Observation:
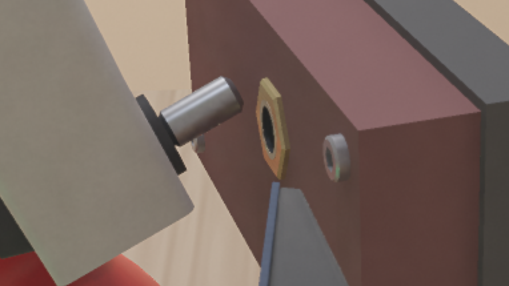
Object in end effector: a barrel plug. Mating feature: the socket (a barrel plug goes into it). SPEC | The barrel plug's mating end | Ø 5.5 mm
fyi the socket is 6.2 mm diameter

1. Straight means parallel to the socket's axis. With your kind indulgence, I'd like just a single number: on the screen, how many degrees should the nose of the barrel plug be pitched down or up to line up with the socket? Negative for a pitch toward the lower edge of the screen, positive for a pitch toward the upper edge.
-21°

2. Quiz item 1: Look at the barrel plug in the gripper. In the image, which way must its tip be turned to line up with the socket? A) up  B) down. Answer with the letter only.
B

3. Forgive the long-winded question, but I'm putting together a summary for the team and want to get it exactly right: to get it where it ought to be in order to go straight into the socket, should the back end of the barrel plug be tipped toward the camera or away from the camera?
Toward

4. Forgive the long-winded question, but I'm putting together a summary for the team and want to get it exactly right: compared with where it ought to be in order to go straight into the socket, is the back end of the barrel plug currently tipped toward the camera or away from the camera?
Away

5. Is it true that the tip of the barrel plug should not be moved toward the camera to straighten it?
Yes

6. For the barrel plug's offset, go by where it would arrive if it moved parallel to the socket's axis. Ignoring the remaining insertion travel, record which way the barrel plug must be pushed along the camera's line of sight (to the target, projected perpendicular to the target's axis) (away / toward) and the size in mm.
Toward, 7.1 mm

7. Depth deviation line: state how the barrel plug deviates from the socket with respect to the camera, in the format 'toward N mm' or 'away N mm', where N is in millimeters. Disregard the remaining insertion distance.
away 7.1 mm

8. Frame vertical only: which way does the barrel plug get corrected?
Toward the bottom

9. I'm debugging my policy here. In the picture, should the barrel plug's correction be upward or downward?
Downward

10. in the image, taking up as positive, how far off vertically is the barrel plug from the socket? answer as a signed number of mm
+5.6 mm
